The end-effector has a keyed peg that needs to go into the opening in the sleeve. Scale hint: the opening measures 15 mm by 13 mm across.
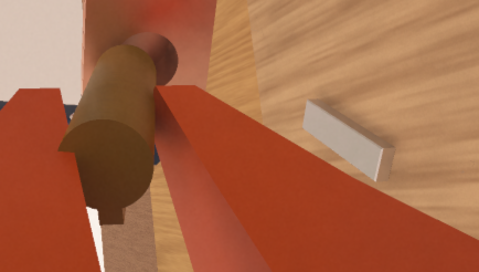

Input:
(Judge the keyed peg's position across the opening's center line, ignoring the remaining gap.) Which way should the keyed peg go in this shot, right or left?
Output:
It should go right.
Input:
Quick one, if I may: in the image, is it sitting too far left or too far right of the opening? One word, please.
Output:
left
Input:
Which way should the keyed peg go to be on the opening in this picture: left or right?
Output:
right
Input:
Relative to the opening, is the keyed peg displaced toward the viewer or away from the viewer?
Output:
Away from the viewer
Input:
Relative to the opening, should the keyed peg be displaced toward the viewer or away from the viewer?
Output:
Toward the viewer
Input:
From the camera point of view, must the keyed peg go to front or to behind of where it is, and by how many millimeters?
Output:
To front, 1.0 mm
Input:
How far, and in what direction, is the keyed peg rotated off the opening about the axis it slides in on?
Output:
10 degrees counterclockwise
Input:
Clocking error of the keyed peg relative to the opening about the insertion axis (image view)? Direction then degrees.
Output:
CCW 10 deg
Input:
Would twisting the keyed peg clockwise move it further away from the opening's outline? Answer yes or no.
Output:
No
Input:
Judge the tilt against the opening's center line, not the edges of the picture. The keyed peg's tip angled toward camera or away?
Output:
away
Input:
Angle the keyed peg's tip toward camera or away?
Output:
toward
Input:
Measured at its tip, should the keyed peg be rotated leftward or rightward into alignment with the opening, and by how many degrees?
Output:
Leftward, 5°
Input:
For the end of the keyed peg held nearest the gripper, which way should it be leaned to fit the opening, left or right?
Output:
right
